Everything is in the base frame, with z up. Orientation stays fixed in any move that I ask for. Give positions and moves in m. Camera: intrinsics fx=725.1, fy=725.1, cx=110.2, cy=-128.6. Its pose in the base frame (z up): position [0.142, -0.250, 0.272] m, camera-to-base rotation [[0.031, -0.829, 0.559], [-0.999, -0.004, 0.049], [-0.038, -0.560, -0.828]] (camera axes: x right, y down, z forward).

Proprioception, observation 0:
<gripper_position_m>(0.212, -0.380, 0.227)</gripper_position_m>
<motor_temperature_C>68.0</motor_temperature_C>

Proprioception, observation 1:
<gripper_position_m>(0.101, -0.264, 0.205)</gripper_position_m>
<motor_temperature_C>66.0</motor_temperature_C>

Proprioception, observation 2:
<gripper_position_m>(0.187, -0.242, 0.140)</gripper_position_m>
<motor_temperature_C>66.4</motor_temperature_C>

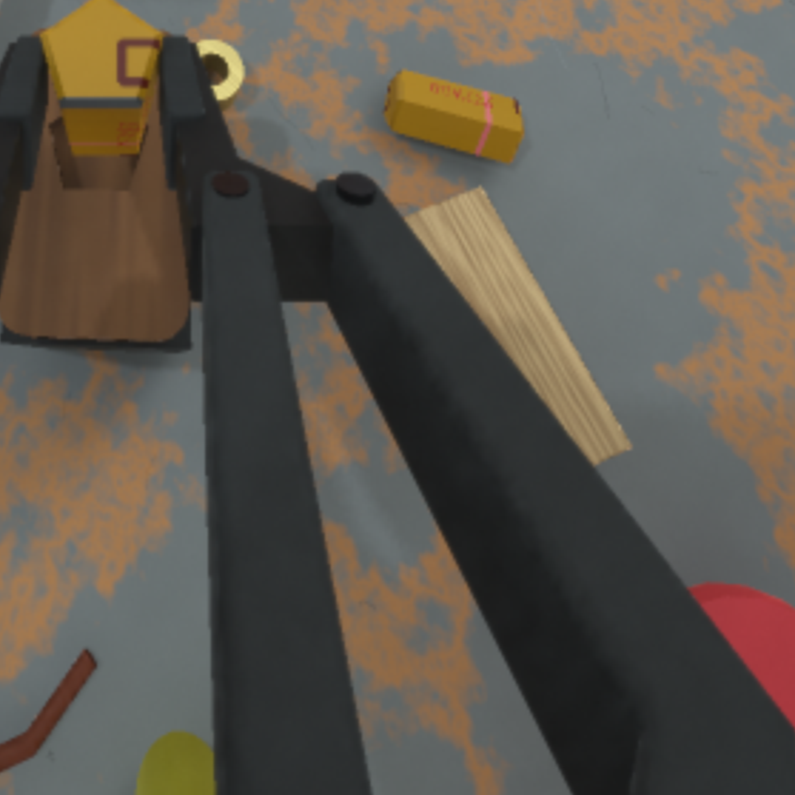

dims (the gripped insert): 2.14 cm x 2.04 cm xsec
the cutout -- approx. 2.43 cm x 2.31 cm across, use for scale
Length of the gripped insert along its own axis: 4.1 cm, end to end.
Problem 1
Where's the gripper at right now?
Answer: (0.187, -0.242, 0.140)
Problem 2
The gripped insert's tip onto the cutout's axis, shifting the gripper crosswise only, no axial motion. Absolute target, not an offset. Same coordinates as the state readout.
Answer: (0.185, -0.239, 0.140)
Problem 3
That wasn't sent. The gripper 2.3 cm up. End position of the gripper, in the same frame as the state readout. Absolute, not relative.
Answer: (0.187, -0.242, 0.163)
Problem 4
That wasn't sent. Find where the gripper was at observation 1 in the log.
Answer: (0.101, -0.264, 0.205)
